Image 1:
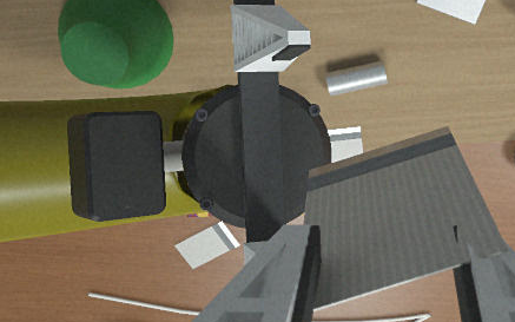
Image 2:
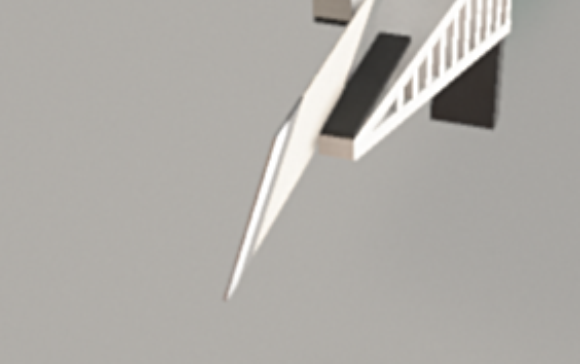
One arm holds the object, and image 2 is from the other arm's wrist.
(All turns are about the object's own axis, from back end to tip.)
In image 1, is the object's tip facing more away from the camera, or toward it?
Away
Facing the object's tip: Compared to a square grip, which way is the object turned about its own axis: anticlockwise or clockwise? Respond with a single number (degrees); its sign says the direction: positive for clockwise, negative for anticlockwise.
17.4
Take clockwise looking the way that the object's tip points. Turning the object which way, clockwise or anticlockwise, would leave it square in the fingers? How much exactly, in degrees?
Clockwise, 17.4 degrees
